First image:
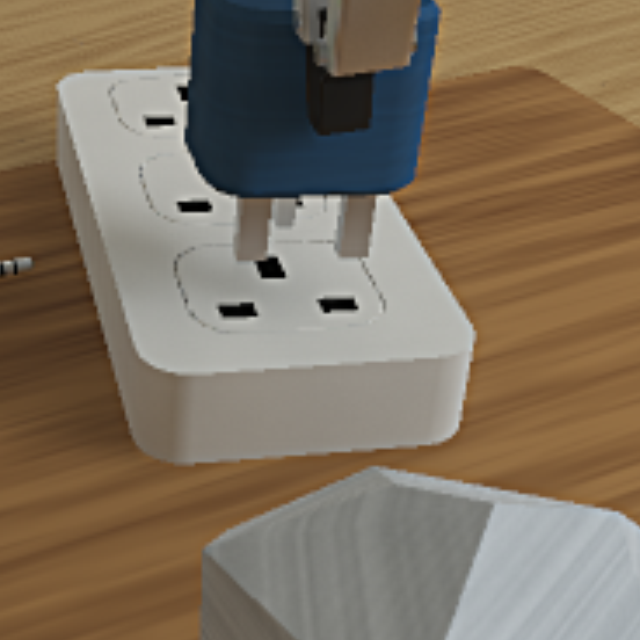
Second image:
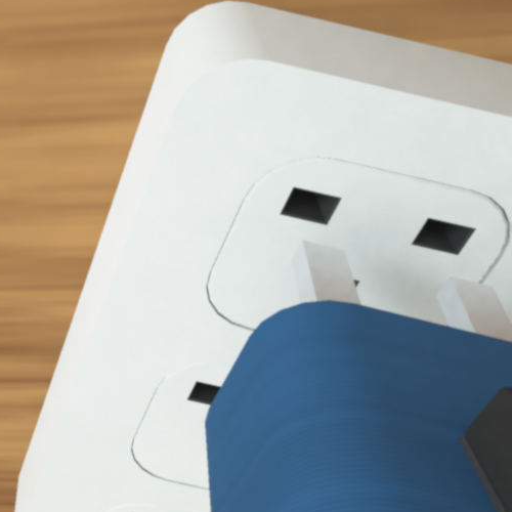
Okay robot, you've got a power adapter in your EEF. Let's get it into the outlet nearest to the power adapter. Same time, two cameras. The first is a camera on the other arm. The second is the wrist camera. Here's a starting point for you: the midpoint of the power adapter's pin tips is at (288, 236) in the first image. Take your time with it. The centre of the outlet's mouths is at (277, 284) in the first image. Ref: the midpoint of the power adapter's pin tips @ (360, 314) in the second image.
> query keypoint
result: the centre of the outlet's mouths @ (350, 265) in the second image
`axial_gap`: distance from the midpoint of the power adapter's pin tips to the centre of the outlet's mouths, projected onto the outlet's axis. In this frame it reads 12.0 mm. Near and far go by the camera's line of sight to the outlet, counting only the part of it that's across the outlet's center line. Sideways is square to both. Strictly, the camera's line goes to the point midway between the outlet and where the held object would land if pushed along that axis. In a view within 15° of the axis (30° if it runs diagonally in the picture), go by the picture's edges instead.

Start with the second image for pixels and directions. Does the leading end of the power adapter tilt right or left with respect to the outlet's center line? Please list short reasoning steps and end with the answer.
Leading end at (360, 314)
30 mm back along its center line: (412, 490)
If it were straight, that would be at (424, 486)
The difference has a component of 12.6 px left
At about 8.75 px/mm, that's 12.6 / 8.75 = 1.4 mm
Its tail end leans asin(1.4 / 30) = 3° that way, so its leading end points right
=> Right

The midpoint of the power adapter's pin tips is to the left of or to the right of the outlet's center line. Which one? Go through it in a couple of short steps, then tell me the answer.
Leading end at (360, 314), outlet at (350, 265)
Gap along the axis ≈ 12.0 mm
Pushed straight in, it lands at (341, 263)
Its miss has a component of 8.0 px left
Scale that way ≈ 6.4 px/mm
Offset = 8.0 / 6.4 = 1.2 mm
=> Left

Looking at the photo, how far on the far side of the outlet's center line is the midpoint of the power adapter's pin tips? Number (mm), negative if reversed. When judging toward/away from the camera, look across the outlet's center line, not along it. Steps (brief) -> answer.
The second image: leading end at (360, 314), outlet at (350, 265)
The first image: leading end at (288, 236), outlet at (277, 284)
Let g be the gap along the axis, d the offset away from the second image's camera, and s the offset to the right in the second image
s ≈ -1.2 mm
In the second image it looks 7.4 mm out along the axis: 0.67 g + 0.74 d = 7.4
In the first image it looks 1.4 mm across the axis (right is positive): -0.82 d - 0.57 s = 1.4
Solving: g = 12.0 mm, d = -0.9 mm
=> -0.9
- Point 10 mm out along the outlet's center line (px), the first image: (281, 244)
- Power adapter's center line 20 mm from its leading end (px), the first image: (298, 150)
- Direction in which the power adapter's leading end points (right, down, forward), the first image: [-0.05, 0.86, 0.51]
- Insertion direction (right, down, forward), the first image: [-0.03, 0.84, 0.55]
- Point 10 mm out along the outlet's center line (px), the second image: (367, 307)
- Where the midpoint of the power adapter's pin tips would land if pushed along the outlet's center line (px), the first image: (284, 283)
